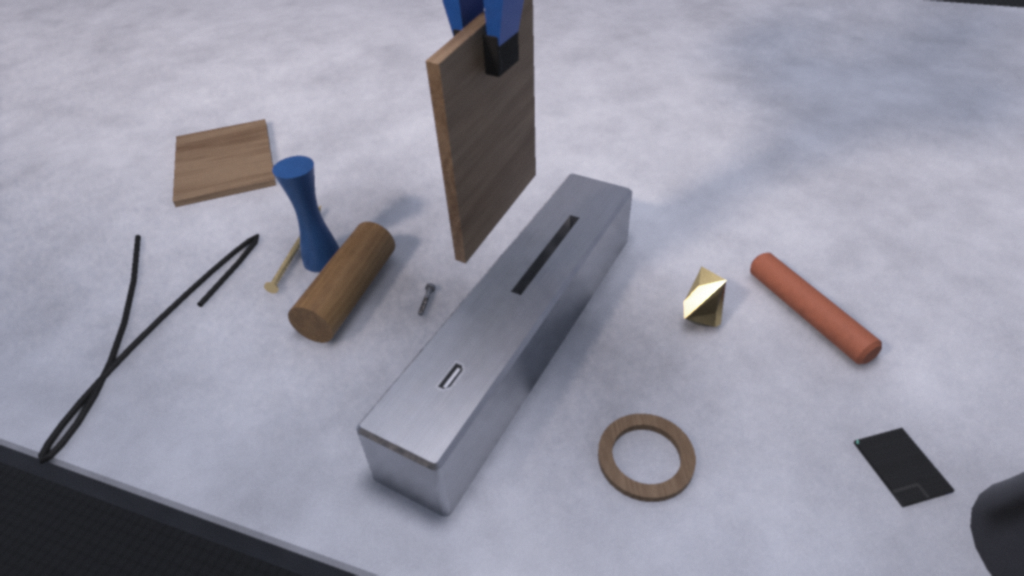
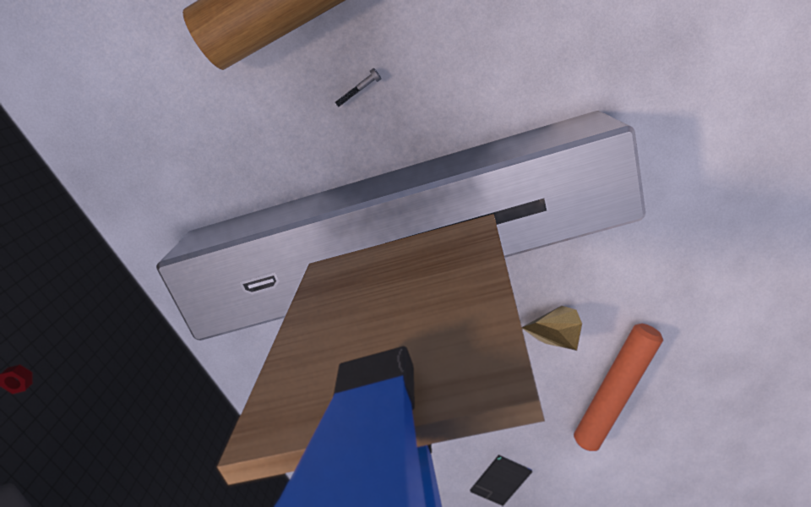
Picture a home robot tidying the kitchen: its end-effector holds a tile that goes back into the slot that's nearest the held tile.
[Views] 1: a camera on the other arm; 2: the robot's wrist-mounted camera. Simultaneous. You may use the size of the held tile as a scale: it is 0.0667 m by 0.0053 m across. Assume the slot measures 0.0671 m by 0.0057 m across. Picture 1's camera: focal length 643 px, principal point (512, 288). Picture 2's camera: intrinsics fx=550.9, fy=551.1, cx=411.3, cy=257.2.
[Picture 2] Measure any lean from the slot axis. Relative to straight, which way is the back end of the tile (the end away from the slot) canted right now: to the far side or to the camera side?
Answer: Far side

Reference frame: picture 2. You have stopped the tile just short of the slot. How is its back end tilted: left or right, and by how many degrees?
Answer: Left, 3°

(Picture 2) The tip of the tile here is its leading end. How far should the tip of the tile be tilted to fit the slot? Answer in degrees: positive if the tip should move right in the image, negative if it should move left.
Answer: -3°

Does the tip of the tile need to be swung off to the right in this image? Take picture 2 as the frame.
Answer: No.

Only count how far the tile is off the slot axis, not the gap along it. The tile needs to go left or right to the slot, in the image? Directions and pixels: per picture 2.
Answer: Right

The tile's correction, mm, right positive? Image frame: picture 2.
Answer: 24.7 mm

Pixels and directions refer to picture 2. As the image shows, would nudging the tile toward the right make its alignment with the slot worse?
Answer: No

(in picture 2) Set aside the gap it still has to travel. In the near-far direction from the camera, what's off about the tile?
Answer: It's too near the camera.

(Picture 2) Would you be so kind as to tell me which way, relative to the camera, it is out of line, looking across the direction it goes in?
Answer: Toward the camera
